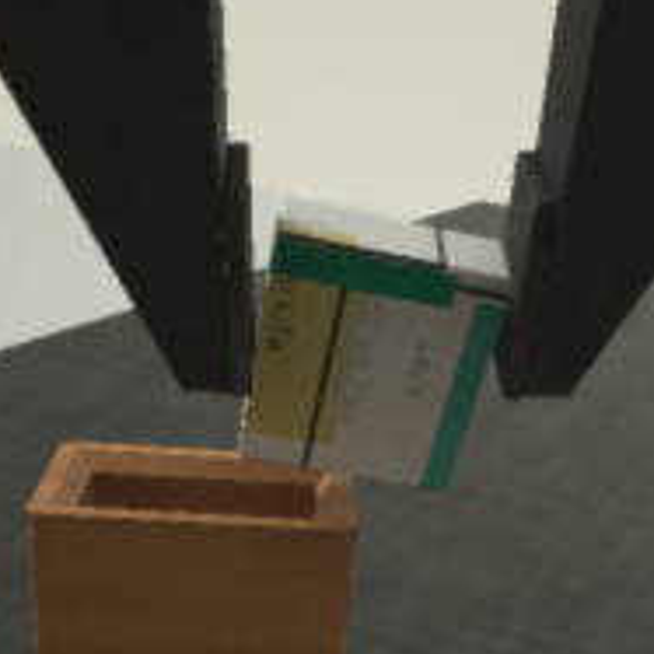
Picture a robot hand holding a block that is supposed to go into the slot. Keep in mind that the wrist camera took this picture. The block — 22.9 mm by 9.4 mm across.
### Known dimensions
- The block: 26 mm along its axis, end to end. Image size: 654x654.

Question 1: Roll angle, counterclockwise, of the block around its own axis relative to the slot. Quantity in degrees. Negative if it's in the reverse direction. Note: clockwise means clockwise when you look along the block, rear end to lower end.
0.0
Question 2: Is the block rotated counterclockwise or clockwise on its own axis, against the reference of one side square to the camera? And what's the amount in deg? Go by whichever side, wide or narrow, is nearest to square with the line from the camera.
7.8° counterclockwise
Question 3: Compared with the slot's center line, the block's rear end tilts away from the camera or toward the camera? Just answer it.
toward
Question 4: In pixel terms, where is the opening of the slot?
[201, 483]
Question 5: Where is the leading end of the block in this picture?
[342, 453]
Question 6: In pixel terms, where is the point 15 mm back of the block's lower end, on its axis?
[372, 334]
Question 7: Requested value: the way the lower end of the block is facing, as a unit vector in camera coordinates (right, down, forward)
[-0.22, 0.74, 0.63]
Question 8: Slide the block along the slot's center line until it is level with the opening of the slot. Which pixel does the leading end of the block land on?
[340, 480]
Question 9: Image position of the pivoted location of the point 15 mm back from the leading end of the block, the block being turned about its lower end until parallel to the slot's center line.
[353, 319]
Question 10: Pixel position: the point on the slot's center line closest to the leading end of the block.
[201, 454]
